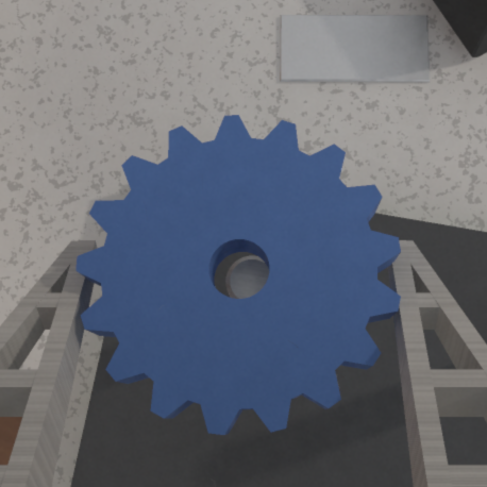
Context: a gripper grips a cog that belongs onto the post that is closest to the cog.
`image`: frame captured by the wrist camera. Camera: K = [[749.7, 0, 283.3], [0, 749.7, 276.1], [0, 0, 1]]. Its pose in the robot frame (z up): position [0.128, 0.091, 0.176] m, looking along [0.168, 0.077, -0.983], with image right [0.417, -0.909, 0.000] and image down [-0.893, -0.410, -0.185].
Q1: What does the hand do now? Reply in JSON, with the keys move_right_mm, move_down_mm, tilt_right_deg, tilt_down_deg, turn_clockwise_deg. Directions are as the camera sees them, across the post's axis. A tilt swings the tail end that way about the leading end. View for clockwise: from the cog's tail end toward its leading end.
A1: {"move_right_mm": 1.6, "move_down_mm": -0.1, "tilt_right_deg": 0, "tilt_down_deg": 0, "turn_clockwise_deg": 0}

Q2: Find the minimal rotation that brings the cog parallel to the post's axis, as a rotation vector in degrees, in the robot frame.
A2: [0, 0, 0]

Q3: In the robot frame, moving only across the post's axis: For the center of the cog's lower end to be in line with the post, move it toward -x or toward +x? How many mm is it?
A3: +x, 0.7 mm

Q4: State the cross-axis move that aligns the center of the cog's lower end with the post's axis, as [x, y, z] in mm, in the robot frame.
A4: [0.7, -1.4, 0.0]

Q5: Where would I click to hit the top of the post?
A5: (251, 280)

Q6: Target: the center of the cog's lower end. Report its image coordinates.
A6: (242, 279)

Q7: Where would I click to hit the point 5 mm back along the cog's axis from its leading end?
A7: (240, 274)

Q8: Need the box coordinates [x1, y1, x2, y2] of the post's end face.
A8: [230, 259, 273, 302]

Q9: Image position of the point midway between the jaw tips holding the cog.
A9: (242, 248)

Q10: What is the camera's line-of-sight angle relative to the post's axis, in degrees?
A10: 11°

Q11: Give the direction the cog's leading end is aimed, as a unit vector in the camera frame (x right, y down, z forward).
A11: [0.00, 0.18, 0.98]

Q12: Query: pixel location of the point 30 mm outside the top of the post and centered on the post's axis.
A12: (242, 240)

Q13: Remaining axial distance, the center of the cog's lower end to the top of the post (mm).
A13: Can't tell exactly from nearly end-on: probably 0 to 11 mm. A look from the side would settle it.

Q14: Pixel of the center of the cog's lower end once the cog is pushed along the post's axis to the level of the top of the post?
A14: (242, 280)
